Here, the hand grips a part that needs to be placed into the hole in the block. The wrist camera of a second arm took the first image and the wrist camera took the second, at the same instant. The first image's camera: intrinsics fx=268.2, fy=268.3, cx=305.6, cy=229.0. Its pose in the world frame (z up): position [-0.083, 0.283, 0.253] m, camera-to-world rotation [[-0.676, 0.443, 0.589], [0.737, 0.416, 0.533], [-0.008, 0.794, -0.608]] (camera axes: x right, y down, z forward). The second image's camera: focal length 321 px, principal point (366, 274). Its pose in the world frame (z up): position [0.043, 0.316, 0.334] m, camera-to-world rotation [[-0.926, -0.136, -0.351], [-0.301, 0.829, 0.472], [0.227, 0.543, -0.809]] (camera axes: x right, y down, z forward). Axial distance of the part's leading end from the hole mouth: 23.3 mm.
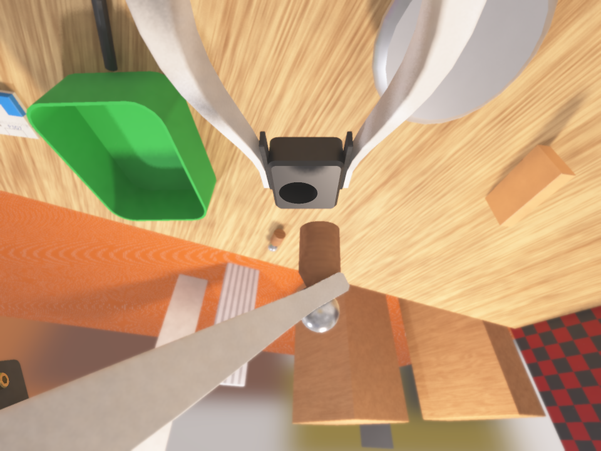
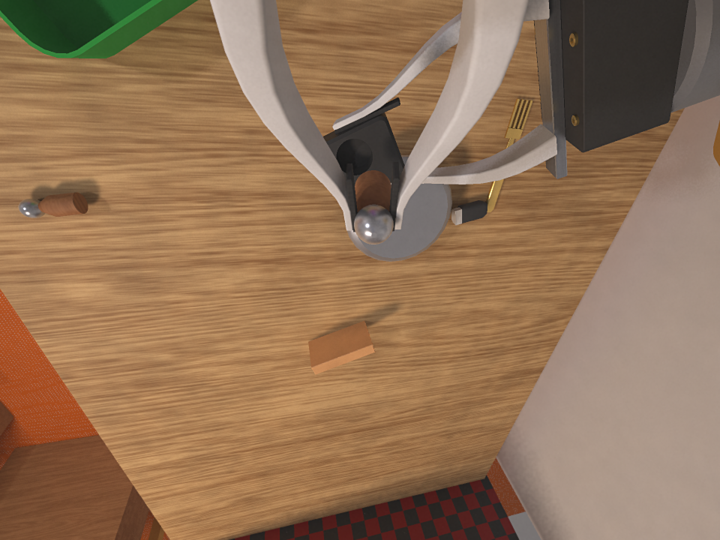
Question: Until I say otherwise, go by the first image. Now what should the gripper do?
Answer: Tilt the part's back end 3° toward the viewer, pivoting on its leading end. Shift the part 10.6 mm to the left and 4.9 mm away from the viewer. Then guide it straight in.
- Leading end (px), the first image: (319, 228)
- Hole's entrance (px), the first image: (298, 193)
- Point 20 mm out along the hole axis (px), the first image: (297, 227)
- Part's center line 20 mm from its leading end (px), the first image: (319, 269)
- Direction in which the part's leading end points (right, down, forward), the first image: [0.02, -0.92, 0.39]
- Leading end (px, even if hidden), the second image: (373, 187)
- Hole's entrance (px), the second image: (354, 157)
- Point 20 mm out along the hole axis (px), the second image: (355, 171)
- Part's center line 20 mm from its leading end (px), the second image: (373, 205)
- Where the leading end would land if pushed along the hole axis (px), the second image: (370, 170)
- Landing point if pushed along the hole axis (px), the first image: (318, 188)
